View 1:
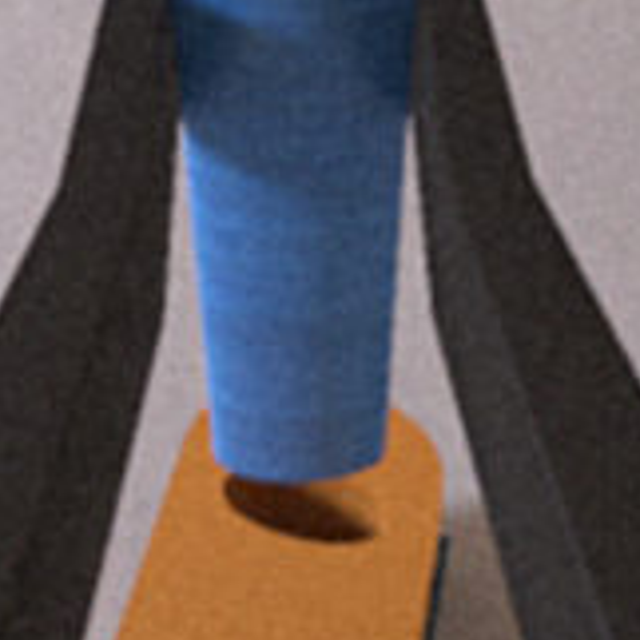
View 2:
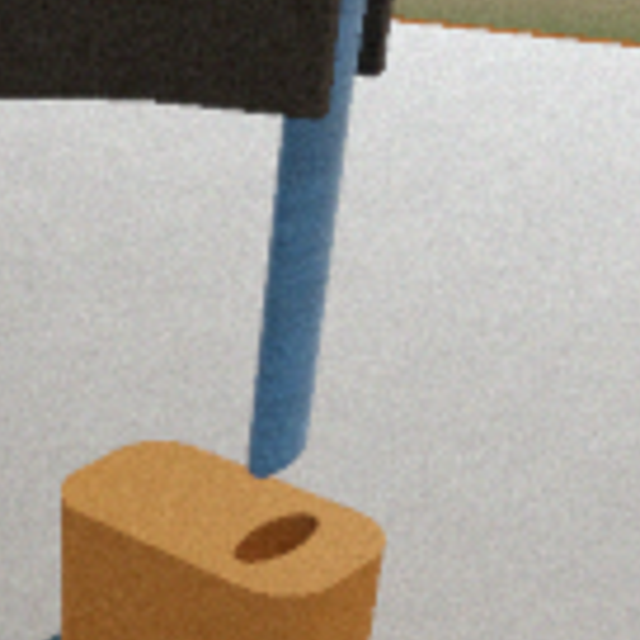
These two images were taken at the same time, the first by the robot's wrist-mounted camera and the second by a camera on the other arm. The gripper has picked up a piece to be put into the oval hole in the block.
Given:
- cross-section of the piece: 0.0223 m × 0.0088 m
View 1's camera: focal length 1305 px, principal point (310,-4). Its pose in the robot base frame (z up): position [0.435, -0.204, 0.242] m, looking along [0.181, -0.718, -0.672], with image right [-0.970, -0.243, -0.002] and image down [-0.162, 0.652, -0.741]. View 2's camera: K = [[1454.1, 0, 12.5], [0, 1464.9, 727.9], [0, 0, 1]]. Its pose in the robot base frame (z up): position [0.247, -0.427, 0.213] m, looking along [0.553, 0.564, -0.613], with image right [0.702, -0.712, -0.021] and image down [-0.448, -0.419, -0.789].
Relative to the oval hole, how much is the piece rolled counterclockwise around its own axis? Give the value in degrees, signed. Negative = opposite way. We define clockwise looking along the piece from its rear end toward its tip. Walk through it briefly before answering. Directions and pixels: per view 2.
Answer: Across its tip, its midline runs from (260,451) to (294,460)
Matched to the oval hole, that would run from (262,450) to (291,461)
So it's rolled about 15° counterclockwise
Answer: 15

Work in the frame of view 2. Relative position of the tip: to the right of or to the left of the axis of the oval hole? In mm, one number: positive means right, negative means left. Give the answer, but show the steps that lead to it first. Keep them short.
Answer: Tip at (276,455), oval hole at (276,537)
Gap along the axis ≈ 16.8 mm
Pushed straight in, it lands at (269,534)
Its miss has a component of 8.0 px left
Scale that way ≈ 5.19 px/mm
Offset = 8.0 / 5.19 = 1.5 mm
Answer: -1.5

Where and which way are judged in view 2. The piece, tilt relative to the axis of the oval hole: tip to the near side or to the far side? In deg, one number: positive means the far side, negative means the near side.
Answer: 0

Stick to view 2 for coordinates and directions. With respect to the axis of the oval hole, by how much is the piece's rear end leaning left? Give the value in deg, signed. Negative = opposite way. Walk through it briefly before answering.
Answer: Tip at (276,455)
50 mm back along its center line: (308,185)
If it were straight, that would be at (304,184)
The difference has a component of 4.7 px right
At about 6.06 px/mm, that's 4.7 / 6.06 = 0.8 mm
Its rear end leans asin(0.8 / 50) = 1° that way, so its tip points left
Answer: -1

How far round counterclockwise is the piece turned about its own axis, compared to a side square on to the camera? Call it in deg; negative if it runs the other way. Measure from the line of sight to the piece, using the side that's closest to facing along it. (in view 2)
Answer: -18
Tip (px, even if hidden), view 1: (300,454)
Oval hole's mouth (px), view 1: (304,503)
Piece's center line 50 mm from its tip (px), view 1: (296,205)
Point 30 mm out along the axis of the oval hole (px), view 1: (303,387)
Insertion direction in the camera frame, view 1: [0.00, 0.74, 0.67]
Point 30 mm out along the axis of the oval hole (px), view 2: (291,393)
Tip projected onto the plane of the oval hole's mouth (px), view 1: (301,515)

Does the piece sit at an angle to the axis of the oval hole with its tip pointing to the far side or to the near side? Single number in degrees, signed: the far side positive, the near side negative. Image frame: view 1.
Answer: -1

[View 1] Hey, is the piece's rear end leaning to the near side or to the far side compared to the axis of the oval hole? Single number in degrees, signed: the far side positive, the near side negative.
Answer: 1
